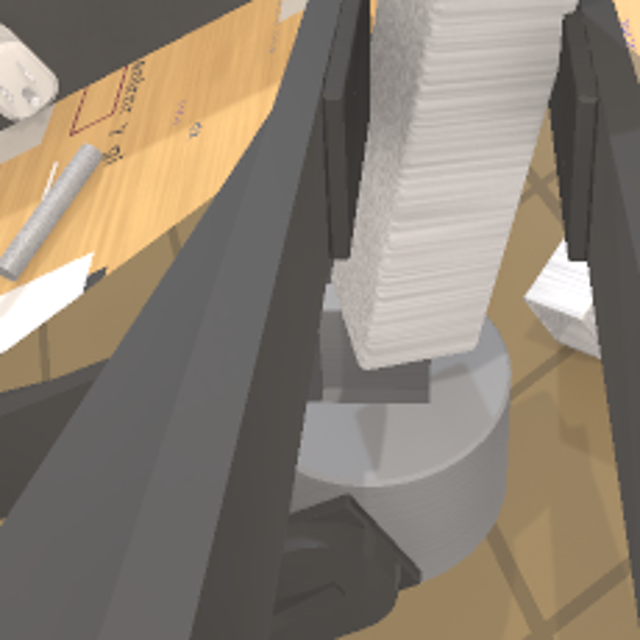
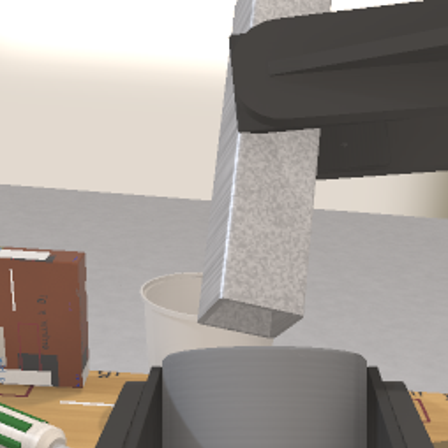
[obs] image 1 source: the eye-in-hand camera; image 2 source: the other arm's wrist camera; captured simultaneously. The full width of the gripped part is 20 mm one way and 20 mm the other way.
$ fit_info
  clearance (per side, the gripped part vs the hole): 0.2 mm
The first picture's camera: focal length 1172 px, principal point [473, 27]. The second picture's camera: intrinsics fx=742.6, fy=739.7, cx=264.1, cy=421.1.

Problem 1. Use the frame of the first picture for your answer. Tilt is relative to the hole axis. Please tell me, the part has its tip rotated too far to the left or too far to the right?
Too far to the left.
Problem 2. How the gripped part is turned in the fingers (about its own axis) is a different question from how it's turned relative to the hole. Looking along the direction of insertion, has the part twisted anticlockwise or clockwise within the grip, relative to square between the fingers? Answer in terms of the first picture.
anticlockwise
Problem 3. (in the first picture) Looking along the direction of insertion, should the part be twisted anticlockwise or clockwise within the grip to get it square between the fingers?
clockwise
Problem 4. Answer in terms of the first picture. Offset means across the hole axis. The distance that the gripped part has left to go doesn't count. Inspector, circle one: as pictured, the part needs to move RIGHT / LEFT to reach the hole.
Left
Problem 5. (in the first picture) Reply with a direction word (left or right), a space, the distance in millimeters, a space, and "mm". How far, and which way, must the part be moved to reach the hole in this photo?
left 6 mm
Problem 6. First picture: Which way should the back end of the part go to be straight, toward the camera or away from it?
Away from the camera, by 6°.
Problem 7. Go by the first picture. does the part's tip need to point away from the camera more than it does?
no
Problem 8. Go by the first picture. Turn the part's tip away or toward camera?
toward
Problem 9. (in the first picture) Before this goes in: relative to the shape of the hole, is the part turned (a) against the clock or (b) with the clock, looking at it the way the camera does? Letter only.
a
